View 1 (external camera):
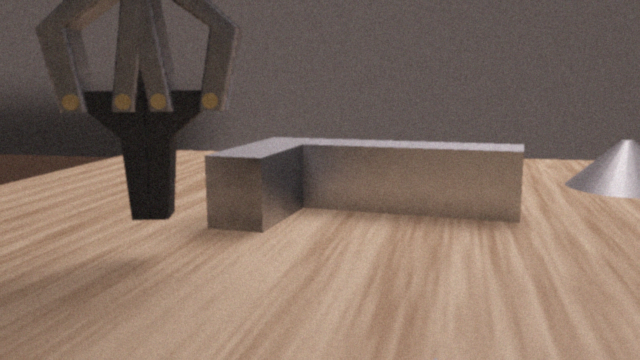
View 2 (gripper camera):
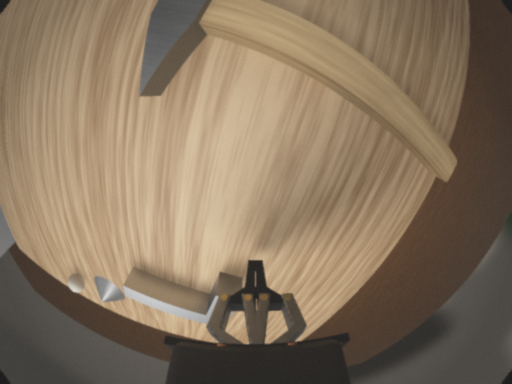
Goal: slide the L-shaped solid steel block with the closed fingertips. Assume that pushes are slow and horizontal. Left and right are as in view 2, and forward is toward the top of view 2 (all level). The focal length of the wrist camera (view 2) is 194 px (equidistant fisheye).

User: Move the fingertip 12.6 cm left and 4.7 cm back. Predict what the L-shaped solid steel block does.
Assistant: It slides, and turns counterclockwise by about 15° (seen from above).

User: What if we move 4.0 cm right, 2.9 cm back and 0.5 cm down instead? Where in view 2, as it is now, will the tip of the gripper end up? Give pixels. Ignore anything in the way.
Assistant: (298, 279)
